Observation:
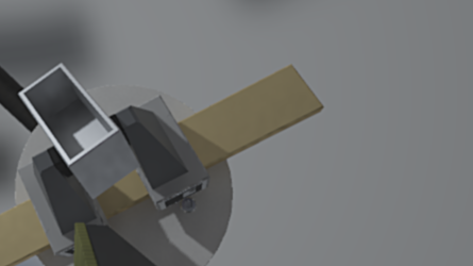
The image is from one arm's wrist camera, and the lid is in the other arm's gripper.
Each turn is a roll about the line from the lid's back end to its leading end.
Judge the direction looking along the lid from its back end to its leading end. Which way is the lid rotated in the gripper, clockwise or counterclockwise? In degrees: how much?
Clockwise, 9 deg
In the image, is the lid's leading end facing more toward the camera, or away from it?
Toward
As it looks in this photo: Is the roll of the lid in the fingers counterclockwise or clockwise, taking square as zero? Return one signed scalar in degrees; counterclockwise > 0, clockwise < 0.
9
